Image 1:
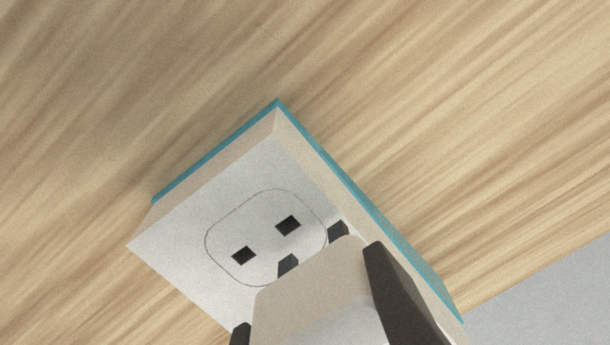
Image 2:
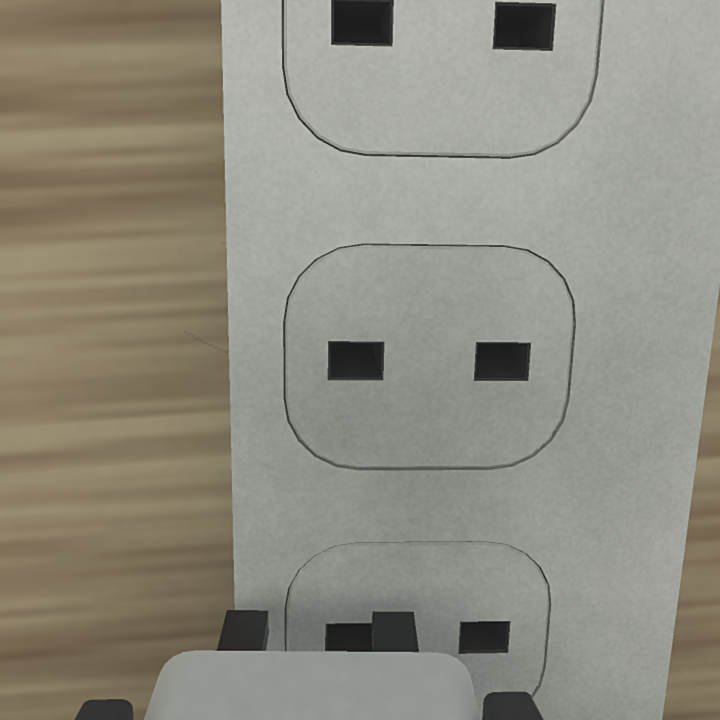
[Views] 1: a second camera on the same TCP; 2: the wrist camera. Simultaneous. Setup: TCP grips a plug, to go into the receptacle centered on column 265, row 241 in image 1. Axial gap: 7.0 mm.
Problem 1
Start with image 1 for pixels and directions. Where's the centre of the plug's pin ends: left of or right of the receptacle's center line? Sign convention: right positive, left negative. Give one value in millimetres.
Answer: 17.2
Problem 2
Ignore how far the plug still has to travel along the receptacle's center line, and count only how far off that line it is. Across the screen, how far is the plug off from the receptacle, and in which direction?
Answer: 17.2 mm to the right
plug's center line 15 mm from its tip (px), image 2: (317, 681)
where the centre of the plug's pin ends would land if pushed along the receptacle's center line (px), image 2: (320, 596)
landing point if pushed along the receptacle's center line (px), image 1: (311, 232)
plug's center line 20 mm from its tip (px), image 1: (315, 281)
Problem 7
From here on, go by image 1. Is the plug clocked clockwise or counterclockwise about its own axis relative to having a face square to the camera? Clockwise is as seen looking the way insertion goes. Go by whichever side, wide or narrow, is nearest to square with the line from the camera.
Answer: counterclockwise
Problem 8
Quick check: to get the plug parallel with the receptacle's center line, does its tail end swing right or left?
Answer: left
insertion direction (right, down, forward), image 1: [0.00, -0.43, 0.90]
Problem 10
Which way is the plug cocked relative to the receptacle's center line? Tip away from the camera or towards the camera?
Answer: away
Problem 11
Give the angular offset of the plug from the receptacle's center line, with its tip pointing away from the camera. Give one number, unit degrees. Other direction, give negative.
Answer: 2
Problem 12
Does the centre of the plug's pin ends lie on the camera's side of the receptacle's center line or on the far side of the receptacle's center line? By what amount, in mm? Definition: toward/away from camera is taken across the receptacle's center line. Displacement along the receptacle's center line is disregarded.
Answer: 5.0 mm to the camera's side
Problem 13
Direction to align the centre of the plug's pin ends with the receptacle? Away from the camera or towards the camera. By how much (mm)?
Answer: 5.0 mm away
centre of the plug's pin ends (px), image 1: (312, 243)
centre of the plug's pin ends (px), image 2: (320, 620)
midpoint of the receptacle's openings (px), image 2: (417, 638)
